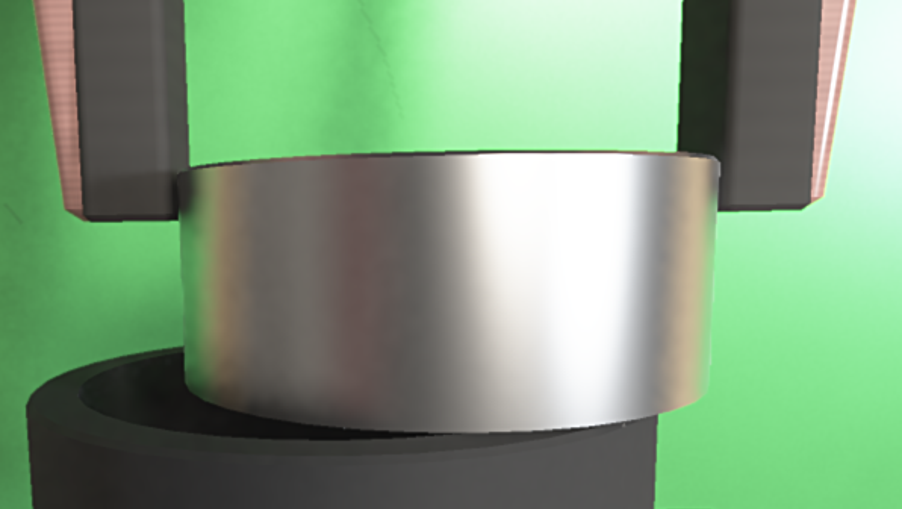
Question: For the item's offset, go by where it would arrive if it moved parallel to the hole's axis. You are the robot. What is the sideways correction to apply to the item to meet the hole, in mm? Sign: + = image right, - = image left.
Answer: -7.6 mm

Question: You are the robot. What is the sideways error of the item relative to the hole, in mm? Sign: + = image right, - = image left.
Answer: +7.6 mm

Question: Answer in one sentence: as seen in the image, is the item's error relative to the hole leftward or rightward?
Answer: Its error is rightward.

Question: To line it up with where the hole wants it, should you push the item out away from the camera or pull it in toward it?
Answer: Pull in

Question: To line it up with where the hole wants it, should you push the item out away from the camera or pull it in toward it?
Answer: Pull in
